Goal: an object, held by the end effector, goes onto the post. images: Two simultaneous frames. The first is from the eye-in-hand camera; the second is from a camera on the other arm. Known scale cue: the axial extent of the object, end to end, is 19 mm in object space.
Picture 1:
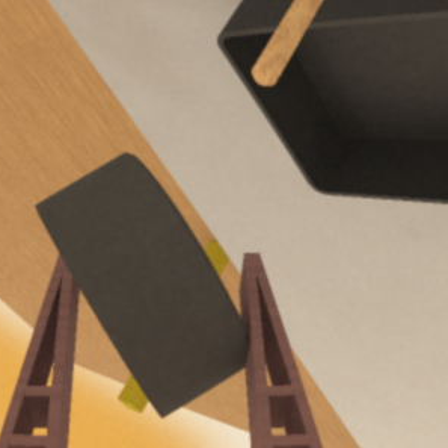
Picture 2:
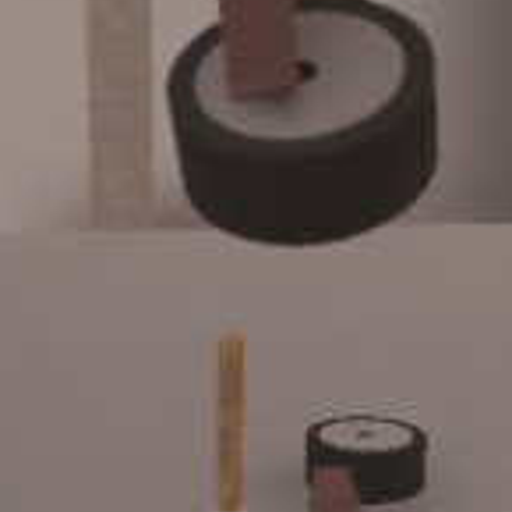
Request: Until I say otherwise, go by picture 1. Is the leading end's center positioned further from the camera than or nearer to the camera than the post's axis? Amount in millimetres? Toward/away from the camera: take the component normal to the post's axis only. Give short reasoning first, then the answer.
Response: Picture 1: leading end at [189, 257], post at [261, 79]
Picture 2: leading end at [308, 163], post at [229, 334]
Let g be the gap along the axis, d the offset away from picture 1's camera, and s the offset to the right in picture 1
s ≈ 5.1 mm
In picture 1 it looks 33.9 mm out along the axis: 0.81 g + 0.58 d - 0.01 s = 33.9
In picture 2 it looks 29.9 mm out along the axis: 0.97 g - 0.16 d + 0.2 s = 29.9
Solving: g = 32.0 mm, d = 13.8 mm
Final answer: Further, 13.8 mm
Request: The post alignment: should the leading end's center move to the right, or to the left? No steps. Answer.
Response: Left
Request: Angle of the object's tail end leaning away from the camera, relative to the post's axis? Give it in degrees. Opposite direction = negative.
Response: 14
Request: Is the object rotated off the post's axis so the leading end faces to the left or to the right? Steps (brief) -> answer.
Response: Leading end at [189, 257]
10 mm back along its center line: [142, 285]
If it were straight, that would be at [163, 302]
The difference has a component of 26.2 px to the left
At about 5.58 px/mm, that's 26.2 / 5.58 = 4.7 mm
Its tail end leans asin(4.7 / 10) = 28° that way, so its leading end points to the right
Final answer: Right
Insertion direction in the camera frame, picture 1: [0.49, -0.78, 0.39]
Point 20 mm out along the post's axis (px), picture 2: [229, 227]
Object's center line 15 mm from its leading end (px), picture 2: [300, 93]
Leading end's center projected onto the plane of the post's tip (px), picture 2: [305, 340]
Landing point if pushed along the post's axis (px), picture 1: [264, 127]
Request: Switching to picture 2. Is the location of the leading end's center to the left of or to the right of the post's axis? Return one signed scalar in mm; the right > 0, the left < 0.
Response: 13.8
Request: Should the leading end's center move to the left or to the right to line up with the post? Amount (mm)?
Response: Left, 13.8 mm
